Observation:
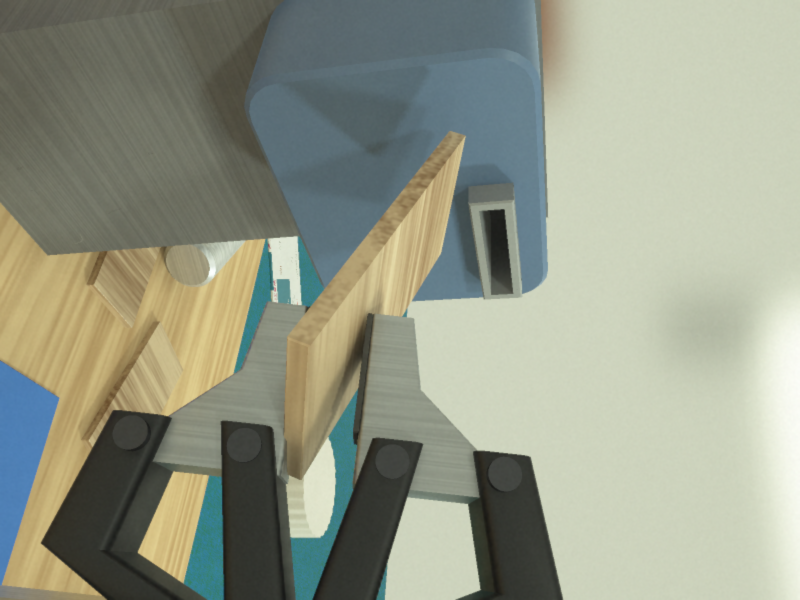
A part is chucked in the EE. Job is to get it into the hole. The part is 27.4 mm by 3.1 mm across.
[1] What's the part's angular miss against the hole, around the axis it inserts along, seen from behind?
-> 15 degrees clockwise
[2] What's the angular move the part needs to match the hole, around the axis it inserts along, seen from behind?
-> 15 degrees counterclockwise
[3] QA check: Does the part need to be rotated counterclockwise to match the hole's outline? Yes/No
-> Yes
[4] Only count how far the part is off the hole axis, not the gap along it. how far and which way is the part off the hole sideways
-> 11 mm left
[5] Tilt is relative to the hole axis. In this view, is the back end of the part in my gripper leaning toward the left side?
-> Yes
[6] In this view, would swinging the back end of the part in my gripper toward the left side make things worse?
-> Yes
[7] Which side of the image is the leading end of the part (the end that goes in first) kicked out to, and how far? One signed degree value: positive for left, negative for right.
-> -16°
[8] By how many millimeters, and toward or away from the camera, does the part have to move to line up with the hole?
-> 24 mm away from the camera.
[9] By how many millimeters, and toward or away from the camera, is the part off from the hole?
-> 24 mm toward the camera.
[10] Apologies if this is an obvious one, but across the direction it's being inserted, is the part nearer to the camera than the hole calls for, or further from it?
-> nearer
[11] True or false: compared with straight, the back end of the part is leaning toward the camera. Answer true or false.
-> true
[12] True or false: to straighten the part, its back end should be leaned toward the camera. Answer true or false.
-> false
